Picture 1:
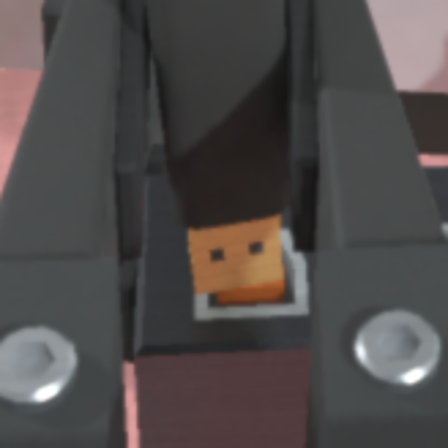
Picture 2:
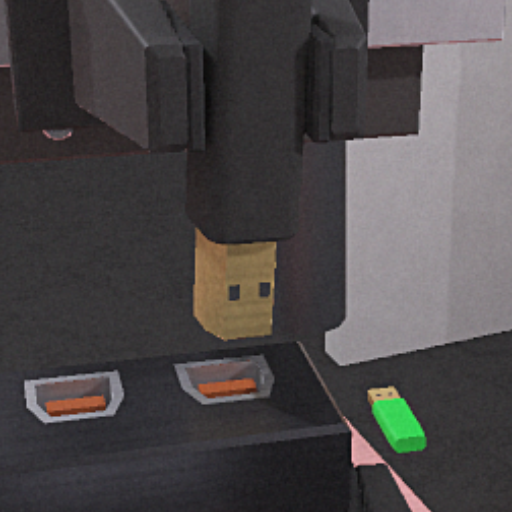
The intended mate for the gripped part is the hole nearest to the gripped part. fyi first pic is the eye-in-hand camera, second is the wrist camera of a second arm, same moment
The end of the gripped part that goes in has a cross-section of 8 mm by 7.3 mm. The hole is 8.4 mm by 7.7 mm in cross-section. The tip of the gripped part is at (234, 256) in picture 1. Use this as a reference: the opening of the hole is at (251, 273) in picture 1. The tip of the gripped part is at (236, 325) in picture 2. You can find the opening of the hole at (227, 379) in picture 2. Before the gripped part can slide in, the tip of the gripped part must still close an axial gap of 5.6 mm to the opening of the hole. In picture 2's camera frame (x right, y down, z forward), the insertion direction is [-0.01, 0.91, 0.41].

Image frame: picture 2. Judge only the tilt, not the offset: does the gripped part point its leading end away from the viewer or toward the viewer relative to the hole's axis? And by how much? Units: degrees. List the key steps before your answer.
Leading end at (236, 325)
30 mm back along its center line: (247, 64)
If it were straight, that would be at (233, 66)
The difference has a component of 2.5 px away from the viewer
At about 2.35 px/mm, that's 2.5 / 2.35 = 1.1 mm
Its back end leans asin(1.1 / 30) = 2° that way, so its leading end points toward the viewer
=> 2 degrees toward

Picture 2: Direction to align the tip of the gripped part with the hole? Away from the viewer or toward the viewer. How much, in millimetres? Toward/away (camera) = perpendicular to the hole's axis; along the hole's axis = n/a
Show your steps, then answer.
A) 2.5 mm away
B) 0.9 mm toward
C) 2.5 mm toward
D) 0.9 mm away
Picture 2: leading end at (236, 325), hole at (227, 379)
Picture 1: leading end at (234, 256), hole at (251, 273)
Let g be the gap along the axis, d the offset away from picture 2's camera, and s the offset to the right in picture 2
s ≈ 1.2 mm
In picture 2 it looks 6.1 mm out along the axis: 0.88 g + 0.48 d = 6.1
In picture 1 it looks 1.5 mm out along the axis: 0.6 g - 0.79 d + 0.13 s = 1.5
Solving: g = 5.6 mm, d = 2.5 mm
=> C

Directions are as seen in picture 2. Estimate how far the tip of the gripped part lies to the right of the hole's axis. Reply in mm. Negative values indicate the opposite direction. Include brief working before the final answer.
Leading end at (236, 325), hole at (227, 379)
Gap along the axis ≈ 5.6 mm
Pushed straight in, it lands at (237, 369)
Its miss has a component of 10.1 px to the right
Scale that way ≈ 8.71 px/mm
Offset = 10.1 / 8.71 = 1.2 mm
=> 1.2

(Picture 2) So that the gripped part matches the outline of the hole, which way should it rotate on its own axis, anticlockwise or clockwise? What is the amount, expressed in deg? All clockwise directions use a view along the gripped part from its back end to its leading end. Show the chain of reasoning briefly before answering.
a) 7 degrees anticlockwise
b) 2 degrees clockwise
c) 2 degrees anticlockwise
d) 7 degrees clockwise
Across its leading end, its midline runs from (203, 329) to (269, 322)
Matched to the hole, that would run from (202, 327) to (270, 323)
So it's rolled about 7° anticlockwise
=> d

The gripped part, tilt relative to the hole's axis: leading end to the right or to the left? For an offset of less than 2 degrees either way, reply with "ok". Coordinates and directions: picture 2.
left
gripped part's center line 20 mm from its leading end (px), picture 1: (222, 116)
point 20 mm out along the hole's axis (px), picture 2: (224, 215)
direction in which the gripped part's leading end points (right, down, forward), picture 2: [-0.05, 0.93, 0.38]
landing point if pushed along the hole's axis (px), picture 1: (234, 293)

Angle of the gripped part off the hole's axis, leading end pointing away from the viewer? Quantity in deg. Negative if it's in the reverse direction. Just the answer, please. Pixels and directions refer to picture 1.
2

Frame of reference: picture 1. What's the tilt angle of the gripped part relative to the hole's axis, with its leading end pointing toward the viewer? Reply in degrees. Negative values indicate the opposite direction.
-2

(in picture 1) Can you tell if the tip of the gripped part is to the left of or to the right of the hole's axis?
left

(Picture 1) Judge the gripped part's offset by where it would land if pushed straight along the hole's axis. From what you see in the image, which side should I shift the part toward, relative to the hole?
The right

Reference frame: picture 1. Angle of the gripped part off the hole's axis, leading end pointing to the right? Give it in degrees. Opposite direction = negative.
3

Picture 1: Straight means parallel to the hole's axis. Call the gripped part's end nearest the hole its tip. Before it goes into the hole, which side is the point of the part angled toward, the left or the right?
It's angled toward the right.
